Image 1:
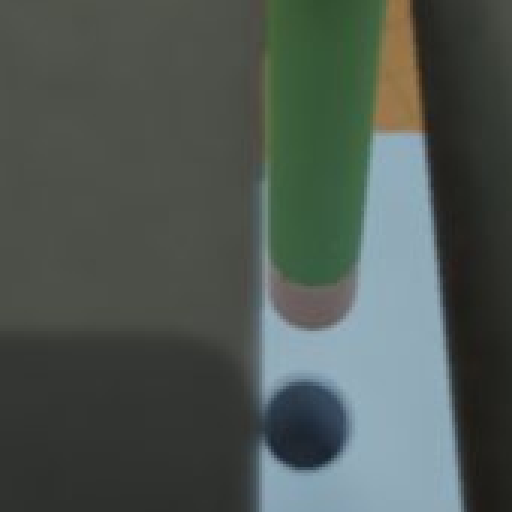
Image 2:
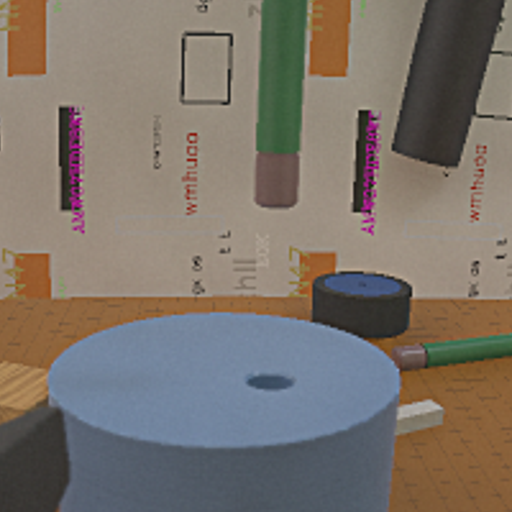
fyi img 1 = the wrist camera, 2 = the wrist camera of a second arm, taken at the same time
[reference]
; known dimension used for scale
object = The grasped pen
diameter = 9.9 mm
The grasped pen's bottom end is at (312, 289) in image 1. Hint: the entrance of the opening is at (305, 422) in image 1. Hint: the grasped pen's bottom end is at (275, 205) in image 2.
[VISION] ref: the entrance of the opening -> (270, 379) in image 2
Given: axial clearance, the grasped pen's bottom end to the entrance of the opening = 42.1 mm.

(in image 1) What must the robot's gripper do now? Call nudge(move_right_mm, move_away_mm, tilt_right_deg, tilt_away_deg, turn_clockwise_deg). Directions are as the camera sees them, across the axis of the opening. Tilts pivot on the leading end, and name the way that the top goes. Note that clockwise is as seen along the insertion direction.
nudge(0.0, 0.0, 0, 0, 0)
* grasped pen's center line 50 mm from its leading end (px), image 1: (323, 58)
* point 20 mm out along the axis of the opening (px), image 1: (308, 364)
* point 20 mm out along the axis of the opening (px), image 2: (272, 299)
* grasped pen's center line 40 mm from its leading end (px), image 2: (283, 26)
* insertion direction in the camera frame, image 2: [-0.05, 0.92, 0.39]
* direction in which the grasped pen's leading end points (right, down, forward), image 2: [-0.05, 0.92, 0.39]
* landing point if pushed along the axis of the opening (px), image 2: (270, 379)
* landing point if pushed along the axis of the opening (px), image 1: (305, 422)
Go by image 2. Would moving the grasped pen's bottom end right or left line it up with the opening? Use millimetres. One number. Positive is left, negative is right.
0
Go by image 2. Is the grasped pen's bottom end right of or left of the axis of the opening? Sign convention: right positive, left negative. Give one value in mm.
0
